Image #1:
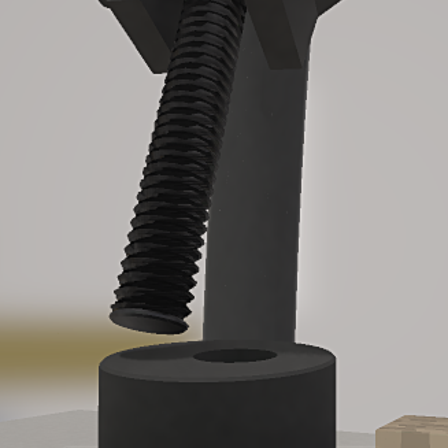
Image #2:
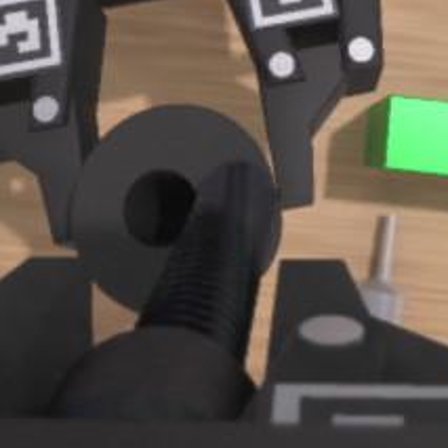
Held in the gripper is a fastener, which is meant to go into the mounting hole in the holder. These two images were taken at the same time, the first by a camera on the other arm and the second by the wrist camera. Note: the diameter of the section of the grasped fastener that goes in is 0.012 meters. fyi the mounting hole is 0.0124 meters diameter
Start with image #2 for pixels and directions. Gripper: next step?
Tilt the fastener's rear end 21 deg up in the image, pivoting on its leading end. Shift the fastener 13.1 mm left and 1.6 mm down in the image. Then guide it straight in.
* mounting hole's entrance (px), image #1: x=235, y=355
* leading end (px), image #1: x=148, y=325
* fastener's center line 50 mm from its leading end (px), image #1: x=204, y=56
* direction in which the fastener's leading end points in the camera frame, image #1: [-0.10, 0.92, -0.38]
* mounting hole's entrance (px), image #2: x=160, y=207
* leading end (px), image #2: x=239, y=195
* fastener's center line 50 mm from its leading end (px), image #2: x=192, y=336
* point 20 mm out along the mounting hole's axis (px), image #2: x=140, y=198
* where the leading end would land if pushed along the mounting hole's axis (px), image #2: x=240, y=197
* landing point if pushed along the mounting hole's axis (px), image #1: x=148, y=354
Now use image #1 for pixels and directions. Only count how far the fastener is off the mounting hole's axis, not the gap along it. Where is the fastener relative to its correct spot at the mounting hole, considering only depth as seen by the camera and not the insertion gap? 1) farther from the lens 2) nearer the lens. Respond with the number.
1
